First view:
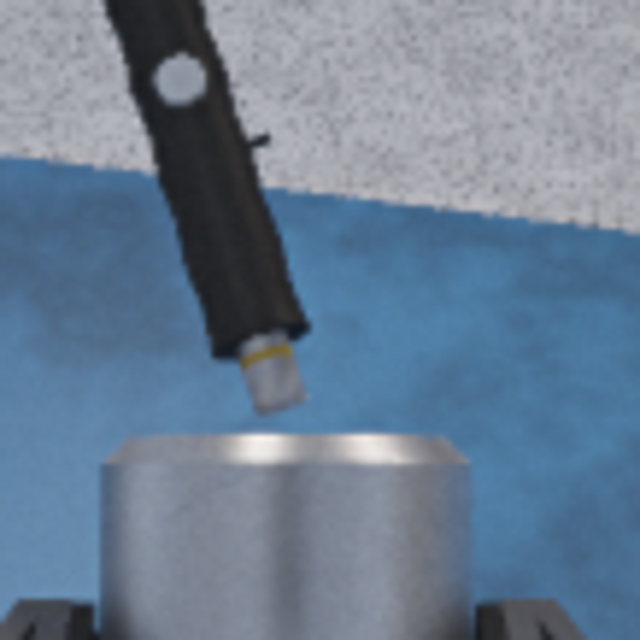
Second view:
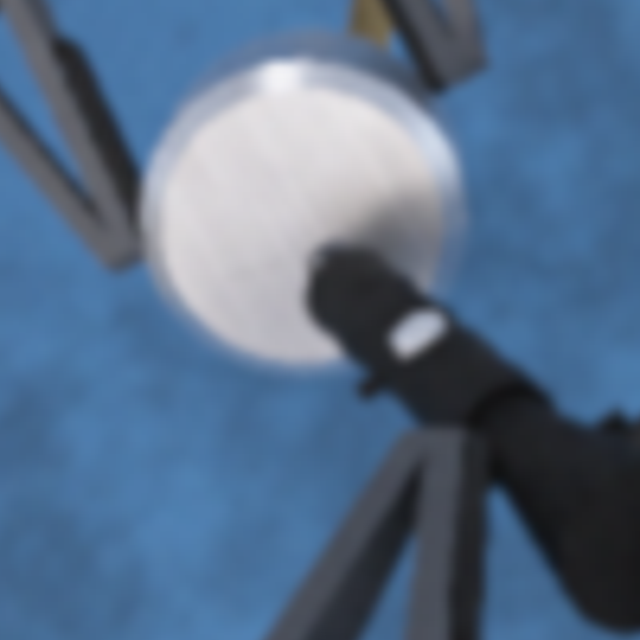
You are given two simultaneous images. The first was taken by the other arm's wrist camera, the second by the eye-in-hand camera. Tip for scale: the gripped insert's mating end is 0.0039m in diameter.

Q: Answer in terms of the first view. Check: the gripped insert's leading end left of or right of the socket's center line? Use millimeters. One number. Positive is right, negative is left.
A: 0
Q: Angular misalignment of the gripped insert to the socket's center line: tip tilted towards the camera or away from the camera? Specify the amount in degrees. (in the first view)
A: towards, 11°
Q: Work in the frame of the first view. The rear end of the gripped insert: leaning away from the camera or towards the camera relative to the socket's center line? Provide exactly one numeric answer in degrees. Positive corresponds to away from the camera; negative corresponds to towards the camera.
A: 11
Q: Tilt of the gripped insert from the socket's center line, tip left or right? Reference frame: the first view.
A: right
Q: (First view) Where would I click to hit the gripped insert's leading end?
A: (281, 406)
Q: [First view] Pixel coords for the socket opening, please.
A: (277, 440)
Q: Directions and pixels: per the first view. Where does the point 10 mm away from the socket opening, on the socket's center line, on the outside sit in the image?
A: (277, 300)
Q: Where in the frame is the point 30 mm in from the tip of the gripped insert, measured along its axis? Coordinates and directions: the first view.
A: (164, 36)
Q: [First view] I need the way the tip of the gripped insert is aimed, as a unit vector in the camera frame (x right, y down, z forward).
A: [0.29, 0.91, -0.30]
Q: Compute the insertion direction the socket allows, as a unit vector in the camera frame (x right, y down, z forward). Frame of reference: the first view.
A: [0.00, 0.99, -0.13]
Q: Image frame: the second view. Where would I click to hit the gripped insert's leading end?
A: (330, 275)
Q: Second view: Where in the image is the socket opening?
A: (335, 266)
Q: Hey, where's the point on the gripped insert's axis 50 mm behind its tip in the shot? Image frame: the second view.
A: (600, 511)
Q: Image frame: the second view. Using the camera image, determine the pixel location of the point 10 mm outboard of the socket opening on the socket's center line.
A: (331, 304)
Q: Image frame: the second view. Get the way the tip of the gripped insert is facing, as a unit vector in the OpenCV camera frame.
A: [-0.36, -0.17, 0.92]
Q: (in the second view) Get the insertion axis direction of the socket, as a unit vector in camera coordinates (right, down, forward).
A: [-0.02, -0.17, 0.99]
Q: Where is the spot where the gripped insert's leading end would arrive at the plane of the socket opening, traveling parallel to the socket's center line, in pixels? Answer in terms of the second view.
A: (331, 266)
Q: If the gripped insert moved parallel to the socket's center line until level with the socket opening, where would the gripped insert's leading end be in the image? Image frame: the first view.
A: (281, 440)
